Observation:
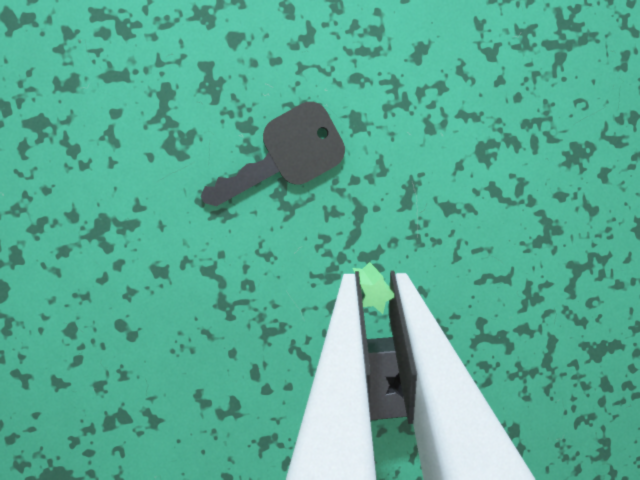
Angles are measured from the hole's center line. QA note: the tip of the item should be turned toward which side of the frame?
Left

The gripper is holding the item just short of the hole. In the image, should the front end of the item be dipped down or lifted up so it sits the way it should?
up

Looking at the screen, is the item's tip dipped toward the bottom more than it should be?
Yes

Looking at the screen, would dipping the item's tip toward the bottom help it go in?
No

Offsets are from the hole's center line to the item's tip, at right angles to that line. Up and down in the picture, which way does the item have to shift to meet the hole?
Down

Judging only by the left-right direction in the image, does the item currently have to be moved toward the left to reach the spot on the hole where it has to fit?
No

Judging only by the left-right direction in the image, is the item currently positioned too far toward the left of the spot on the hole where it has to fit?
Yes
